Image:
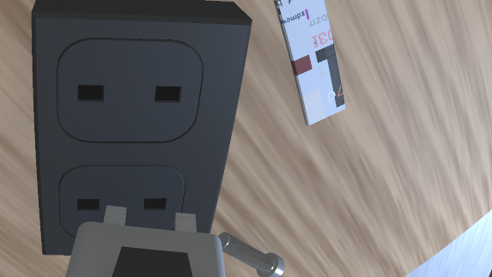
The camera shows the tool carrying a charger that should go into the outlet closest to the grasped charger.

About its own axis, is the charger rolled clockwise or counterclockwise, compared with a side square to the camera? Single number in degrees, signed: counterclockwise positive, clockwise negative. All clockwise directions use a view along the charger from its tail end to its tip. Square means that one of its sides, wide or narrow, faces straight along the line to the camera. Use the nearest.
-3
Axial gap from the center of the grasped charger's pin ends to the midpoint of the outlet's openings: 6 mm
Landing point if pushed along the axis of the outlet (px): [148, 202]
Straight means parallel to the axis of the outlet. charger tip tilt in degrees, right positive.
9
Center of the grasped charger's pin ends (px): [150, 214]
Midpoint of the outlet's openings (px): [121, 204]
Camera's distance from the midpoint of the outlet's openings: 15.3 cm
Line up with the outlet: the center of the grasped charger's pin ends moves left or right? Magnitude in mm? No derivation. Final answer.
Left, 9 mm
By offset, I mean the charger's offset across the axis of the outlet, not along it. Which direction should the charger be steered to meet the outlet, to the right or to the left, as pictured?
It should be steered to the left.
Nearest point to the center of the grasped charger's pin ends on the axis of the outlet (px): [122, 216]
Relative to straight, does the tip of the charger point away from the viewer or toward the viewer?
away
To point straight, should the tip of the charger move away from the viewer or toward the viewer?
toward
